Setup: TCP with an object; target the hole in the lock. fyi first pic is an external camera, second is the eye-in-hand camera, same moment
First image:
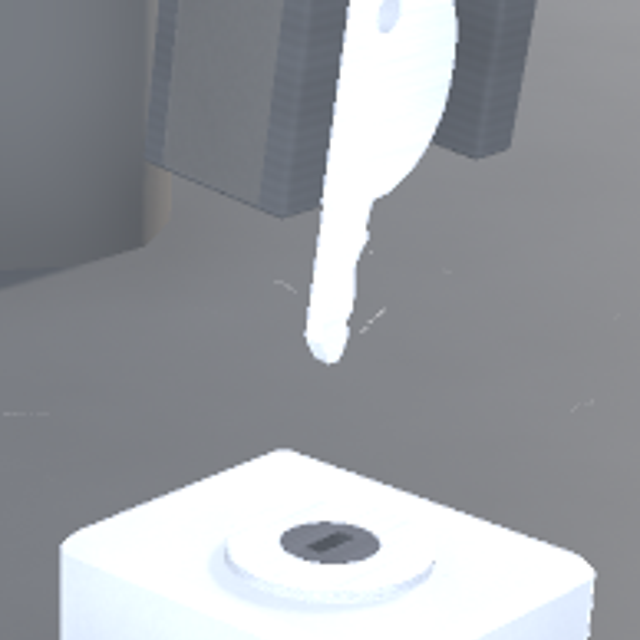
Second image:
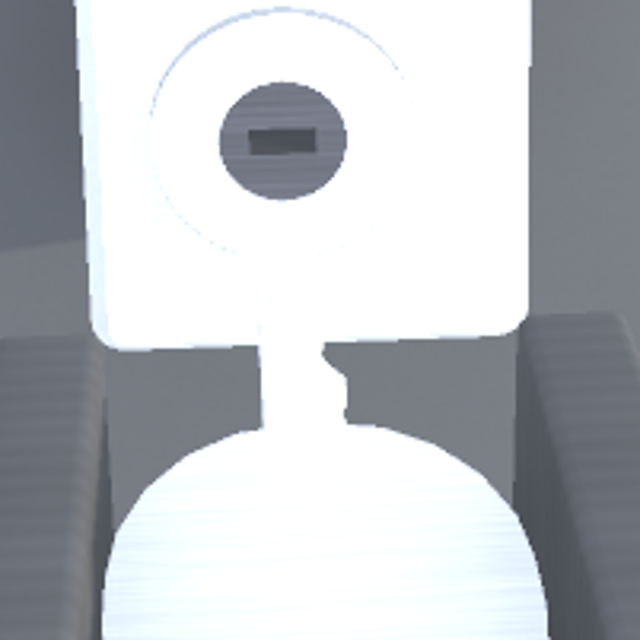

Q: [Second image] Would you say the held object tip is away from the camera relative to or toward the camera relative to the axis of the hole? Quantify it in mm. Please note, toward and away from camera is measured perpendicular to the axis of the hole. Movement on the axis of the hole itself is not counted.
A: Toward, 2.0 mm
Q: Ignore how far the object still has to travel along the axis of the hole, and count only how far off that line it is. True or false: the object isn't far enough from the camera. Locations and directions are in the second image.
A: True
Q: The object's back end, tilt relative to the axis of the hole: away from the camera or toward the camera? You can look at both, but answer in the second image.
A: Away
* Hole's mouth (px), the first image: (329,542)
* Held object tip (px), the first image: (326,358)
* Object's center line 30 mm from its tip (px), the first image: (363,101)
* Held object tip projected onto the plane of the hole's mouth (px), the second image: (282,122)
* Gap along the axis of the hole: 22.5 mm
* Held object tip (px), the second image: (293,259)
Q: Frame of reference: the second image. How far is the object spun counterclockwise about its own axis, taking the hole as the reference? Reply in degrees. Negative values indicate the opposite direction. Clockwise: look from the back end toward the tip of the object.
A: 0
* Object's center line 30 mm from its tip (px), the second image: (320,584)
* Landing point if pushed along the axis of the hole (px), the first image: (317,538)
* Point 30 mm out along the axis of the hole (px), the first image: (343,299)
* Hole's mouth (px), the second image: (282,141)
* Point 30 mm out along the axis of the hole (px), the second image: (299,341)
